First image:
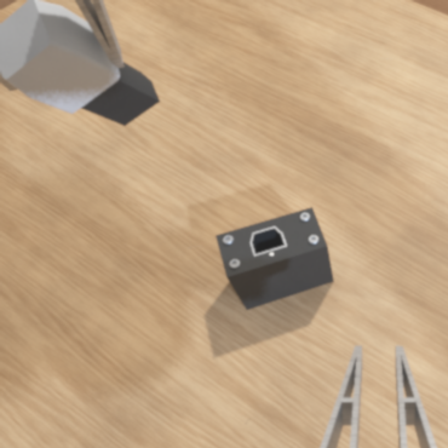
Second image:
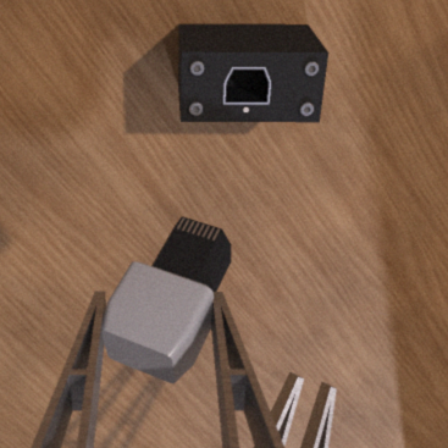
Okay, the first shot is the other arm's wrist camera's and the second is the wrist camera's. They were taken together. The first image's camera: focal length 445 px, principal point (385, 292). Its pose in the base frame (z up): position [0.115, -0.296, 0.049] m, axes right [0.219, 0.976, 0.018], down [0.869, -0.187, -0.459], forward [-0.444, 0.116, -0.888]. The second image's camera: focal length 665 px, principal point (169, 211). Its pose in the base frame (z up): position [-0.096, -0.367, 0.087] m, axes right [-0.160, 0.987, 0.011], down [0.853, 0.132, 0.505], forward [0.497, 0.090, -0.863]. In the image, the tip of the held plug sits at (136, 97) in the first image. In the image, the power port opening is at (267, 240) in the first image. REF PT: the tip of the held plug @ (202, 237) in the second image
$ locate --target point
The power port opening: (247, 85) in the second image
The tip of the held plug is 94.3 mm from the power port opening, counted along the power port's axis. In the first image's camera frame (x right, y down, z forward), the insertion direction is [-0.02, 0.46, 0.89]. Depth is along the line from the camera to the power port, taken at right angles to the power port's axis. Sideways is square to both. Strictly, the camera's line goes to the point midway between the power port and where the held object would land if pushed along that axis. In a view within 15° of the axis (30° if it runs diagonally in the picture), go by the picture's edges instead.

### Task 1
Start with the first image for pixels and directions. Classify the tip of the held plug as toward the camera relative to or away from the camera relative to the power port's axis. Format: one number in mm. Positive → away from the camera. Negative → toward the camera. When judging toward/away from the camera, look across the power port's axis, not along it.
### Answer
-1.3
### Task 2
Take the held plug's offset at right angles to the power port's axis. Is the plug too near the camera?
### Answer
Yes
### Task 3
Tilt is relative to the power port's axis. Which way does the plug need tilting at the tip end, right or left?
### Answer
Left
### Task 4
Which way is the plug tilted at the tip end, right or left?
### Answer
Right
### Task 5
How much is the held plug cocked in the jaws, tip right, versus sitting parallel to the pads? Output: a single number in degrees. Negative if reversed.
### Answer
25
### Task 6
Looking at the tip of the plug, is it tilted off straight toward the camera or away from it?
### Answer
Away
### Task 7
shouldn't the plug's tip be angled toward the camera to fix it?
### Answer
yes
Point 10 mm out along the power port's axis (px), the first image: (262, 228)
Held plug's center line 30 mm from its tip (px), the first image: (36, 48)
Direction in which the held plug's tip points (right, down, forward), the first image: [0.26, -0.02, 0.96]
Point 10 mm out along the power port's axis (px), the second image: (250, 95)
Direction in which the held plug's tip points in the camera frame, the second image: [0.42, -0.71, 0.56]
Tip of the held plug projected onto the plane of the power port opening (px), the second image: (188, 96)
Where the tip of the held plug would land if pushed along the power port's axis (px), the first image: (227, 259)
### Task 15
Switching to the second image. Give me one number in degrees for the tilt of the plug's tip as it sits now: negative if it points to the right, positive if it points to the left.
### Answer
-30°
